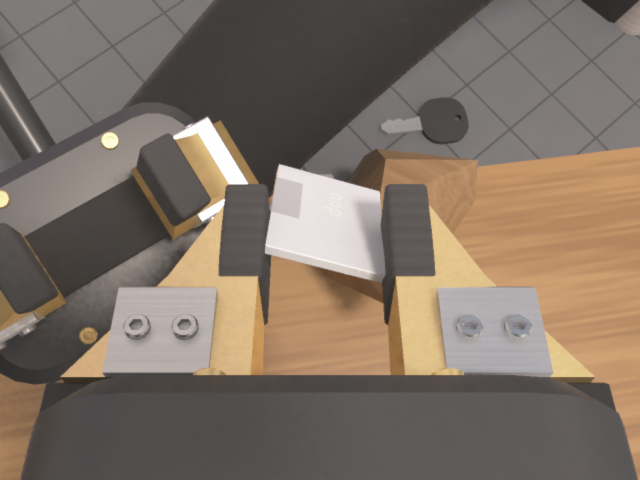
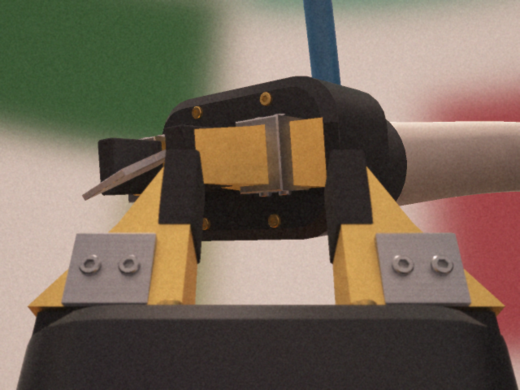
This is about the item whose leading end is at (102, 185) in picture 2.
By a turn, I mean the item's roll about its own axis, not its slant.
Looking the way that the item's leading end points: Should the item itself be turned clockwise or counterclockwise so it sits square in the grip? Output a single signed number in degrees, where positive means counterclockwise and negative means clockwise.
16

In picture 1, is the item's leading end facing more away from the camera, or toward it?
Away

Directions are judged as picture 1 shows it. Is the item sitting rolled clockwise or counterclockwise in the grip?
Clockwise

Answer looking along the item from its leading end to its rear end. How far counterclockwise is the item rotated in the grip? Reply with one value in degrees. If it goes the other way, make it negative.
16

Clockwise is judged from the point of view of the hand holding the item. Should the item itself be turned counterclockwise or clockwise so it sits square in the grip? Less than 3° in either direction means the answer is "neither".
Counterclockwise
